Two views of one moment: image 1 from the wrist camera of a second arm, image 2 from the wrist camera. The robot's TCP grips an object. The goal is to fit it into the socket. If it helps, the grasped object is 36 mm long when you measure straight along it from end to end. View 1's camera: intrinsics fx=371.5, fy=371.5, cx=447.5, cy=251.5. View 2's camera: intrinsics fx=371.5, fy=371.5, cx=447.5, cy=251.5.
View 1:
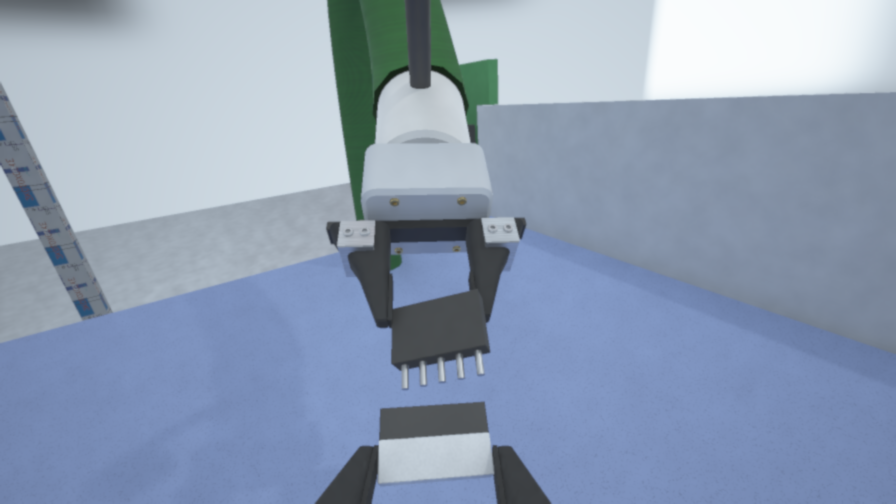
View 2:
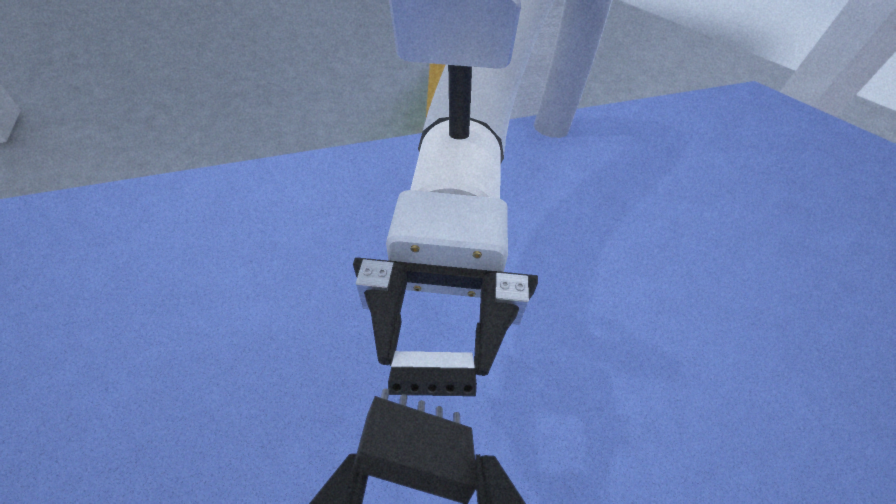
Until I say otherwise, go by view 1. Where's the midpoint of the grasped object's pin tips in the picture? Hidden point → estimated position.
(442, 382)
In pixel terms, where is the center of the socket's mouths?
(432, 407)
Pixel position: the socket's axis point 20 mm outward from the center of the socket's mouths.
(430, 357)
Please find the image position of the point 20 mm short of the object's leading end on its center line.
(439, 336)
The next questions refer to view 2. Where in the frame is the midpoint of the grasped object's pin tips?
(421, 403)
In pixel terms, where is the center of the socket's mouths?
(432, 388)
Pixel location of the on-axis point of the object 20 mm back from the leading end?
(418, 440)
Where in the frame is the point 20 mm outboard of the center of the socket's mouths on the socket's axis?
(431, 421)
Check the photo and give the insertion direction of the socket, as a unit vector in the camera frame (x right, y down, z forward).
[-0.01, -0.30, 0.96]
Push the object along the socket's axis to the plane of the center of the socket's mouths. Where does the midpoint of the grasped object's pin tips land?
(422, 388)
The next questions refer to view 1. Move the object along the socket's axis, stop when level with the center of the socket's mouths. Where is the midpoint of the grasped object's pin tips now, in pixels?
(444, 407)
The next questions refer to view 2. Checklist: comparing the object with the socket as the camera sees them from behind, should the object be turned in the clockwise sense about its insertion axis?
No
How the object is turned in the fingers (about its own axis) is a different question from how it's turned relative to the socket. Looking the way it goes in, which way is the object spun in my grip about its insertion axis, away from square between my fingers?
Clockwise
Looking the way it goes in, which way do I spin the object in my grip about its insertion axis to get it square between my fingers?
Counterclockwise
